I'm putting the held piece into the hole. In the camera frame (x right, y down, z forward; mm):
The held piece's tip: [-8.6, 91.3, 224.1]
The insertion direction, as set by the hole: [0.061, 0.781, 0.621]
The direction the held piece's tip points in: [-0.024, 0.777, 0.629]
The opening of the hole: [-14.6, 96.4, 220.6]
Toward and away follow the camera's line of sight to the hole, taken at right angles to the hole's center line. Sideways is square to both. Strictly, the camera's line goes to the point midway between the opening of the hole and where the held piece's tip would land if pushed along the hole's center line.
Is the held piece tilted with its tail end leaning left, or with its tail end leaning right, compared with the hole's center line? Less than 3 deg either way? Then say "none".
Right
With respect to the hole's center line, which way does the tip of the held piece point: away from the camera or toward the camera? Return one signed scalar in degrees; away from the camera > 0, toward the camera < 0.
2
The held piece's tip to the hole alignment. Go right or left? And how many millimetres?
Left, 7 mm
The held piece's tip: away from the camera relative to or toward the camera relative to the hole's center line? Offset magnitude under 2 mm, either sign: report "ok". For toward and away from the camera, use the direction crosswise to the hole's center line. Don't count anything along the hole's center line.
Away
